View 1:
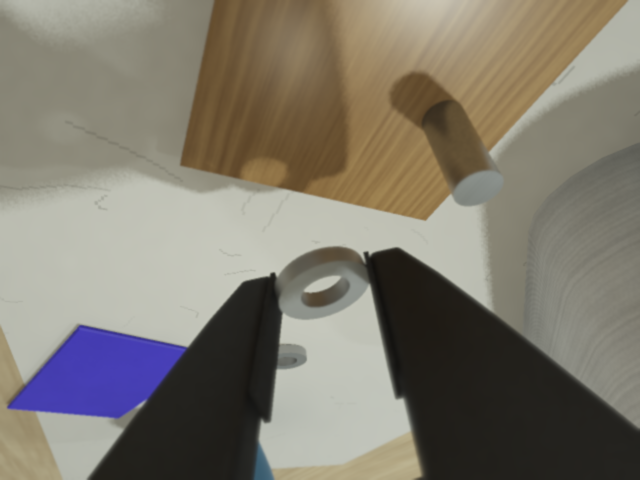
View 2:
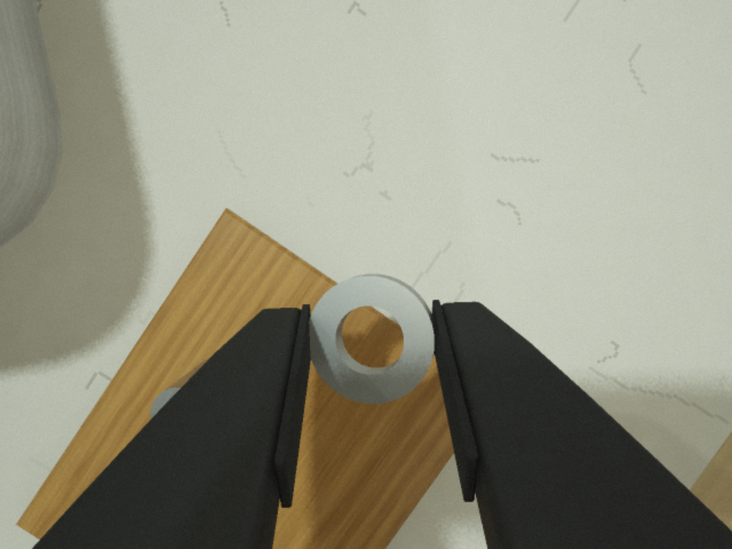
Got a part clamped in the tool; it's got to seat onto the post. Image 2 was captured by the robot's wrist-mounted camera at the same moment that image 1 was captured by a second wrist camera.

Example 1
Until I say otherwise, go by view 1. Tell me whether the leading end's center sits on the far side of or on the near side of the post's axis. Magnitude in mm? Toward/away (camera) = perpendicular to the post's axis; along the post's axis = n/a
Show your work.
View 1: leading end at [319, 276], post at [478, 189]
View 2: leading end at [374, 335], post at [177, 414]
Let g be the gap along the axis, d the offset away from view 1's camera, and s the offset to the right in view 1
s ≈ -33.6 mm
In view 1 it looks 2.3 mm out along the axis: 0.79 g + 0.59 d + 0.17 s = 2.3
In view 2 it looks -28.2 mm out along the axis: 0.44 g - 0.53 d + 0.73 s = -28.2
Solving: g = 3.1 mm, d = 9.5 mm
So: far side, 9.5 mm
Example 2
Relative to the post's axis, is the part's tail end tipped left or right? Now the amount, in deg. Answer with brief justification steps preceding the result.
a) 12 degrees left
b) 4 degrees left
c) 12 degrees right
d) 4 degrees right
Leading end at [319, 276]
10 mm back along its center line: [335, 317]
If it were straight, that would be at [325, 320]
The difference has a component of 10.0 px right
At about 5.06 px/mm, that's 10.0 / 5.06 = 2.0 mm
Its tail end leans asin(2.0 / 10) = 12° that way, so its leading end points left
So: c
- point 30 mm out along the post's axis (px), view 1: [557, 347]
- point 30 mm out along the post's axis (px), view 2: [80, 505]
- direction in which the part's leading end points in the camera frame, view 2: [0.20, -0.08, 0.98]
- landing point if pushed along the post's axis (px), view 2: [374, 331]
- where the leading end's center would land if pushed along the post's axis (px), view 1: [318, 265]
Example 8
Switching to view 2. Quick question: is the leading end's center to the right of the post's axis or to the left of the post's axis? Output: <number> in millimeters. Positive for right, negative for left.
32.2
